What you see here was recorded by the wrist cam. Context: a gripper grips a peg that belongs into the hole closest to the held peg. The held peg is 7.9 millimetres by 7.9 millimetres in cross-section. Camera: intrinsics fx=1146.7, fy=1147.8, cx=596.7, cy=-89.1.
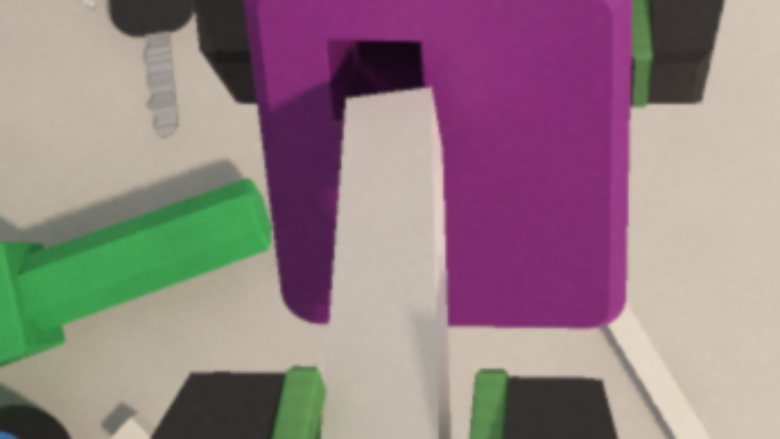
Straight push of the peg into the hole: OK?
Not yet. Swing the peg's rear end 11° left and 5° toward the camera, pivoting on its tip. Turn it 4° clockwise, as seen from its rear end. Shift the peg 3.0 mm left and 1.8 mm toward the camera. Then slide it straight in.
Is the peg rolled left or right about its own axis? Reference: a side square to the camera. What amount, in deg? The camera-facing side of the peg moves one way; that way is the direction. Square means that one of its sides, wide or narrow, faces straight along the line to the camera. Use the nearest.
left, 9°
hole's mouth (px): [376, 82]
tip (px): [395, 125]
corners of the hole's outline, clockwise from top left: [325, 41], [420, 42], [424, 123], [333, 121]
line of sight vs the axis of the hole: 33°
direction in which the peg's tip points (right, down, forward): [-0.14, -0.51, 0.85]
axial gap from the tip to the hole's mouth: 3.1 mm
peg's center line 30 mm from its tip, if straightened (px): [320, 363]
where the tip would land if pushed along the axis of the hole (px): [400, 107]
